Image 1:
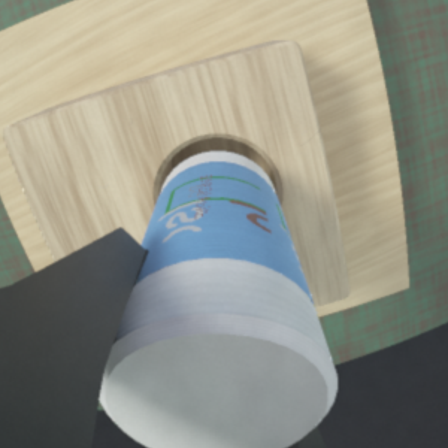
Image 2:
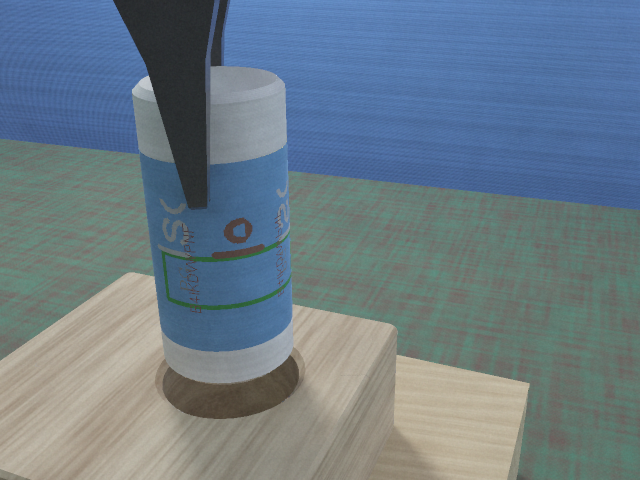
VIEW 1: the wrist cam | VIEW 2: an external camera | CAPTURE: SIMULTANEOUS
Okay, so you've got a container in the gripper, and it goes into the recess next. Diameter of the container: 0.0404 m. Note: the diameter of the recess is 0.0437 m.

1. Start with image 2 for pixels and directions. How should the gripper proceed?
It's lined up and straight, so slide it straight in.
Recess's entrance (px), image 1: (217, 197)
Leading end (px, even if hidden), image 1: (218, 205)
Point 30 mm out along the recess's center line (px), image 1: (217, 235)
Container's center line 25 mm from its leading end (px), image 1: (217, 240)
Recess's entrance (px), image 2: (231, 370)
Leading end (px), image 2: (229, 349)
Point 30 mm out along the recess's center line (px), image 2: (224, 288)
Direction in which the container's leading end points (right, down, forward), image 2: [0.01, 0.91, 0.41]
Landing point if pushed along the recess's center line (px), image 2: (231, 370)
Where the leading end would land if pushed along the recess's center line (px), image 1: (218, 197)
